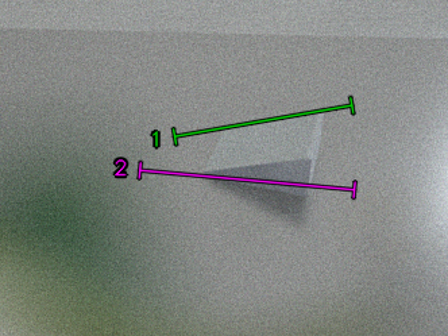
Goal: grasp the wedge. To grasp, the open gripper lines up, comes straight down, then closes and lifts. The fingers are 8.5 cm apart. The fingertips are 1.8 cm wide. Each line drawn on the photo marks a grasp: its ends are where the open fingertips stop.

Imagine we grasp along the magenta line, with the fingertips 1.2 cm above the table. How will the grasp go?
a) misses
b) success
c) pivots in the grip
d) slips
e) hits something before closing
d
